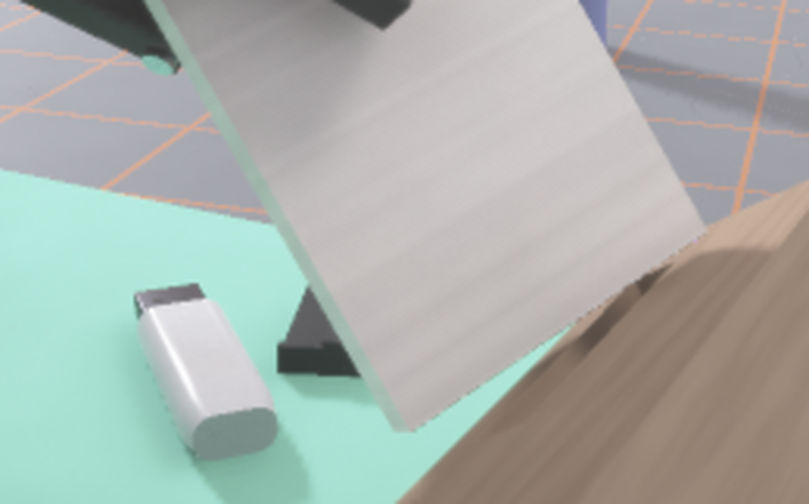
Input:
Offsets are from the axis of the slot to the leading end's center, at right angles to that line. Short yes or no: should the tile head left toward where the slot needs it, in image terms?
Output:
No
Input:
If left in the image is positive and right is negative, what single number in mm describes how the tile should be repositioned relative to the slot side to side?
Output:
-2 mm
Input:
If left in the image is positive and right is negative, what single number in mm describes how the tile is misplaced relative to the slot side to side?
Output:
+2 mm
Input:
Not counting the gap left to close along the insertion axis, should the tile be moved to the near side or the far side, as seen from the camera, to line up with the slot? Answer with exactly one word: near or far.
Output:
near
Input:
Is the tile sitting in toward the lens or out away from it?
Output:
out
